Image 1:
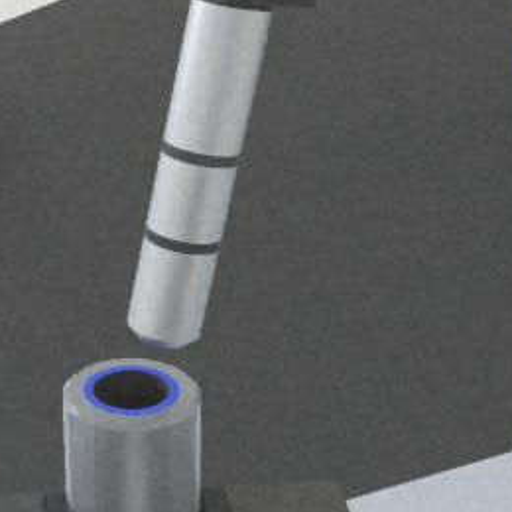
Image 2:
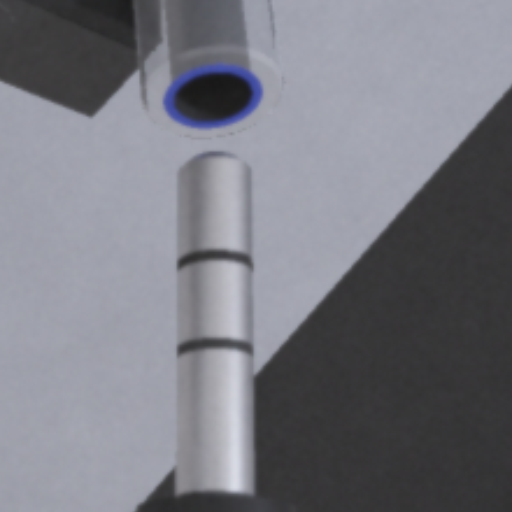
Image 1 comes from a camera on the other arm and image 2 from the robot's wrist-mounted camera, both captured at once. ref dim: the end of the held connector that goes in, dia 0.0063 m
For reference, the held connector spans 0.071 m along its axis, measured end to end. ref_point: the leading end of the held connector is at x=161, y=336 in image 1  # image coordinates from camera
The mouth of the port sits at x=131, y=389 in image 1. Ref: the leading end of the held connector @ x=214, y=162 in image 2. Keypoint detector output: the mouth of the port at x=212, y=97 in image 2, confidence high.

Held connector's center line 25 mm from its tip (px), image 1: x=221, y=54
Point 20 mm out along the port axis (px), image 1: x=128, y=173
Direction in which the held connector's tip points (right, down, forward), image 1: [-0.14, 0.93, 0.34]
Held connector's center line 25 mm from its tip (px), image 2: x=215, y=448
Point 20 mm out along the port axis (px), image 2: x=234, y=306
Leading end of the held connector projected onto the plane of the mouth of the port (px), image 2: x=210, y=122
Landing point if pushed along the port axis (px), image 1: x=161, y=377
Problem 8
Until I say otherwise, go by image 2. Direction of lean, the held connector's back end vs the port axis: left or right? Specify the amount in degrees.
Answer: Left, 5°
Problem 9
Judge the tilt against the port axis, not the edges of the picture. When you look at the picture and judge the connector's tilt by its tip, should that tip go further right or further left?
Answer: The tip should go further left.
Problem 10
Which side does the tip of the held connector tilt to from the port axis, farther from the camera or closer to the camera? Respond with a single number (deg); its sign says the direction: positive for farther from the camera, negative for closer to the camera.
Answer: -10
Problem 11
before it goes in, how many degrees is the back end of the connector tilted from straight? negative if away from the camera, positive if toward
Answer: -10°
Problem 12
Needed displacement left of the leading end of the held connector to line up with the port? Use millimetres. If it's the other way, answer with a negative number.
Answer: -0.4
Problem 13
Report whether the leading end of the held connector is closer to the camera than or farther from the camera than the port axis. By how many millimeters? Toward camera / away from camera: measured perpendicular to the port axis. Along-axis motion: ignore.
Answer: Farther, 3.4 mm
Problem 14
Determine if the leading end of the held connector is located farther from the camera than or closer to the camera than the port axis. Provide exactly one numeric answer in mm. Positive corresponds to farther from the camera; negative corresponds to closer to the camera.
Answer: 3.4
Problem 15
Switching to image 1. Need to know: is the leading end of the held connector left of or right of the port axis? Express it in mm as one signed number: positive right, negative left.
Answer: 2.6
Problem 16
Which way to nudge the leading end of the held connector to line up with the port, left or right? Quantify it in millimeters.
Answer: Left, 2.6 mm
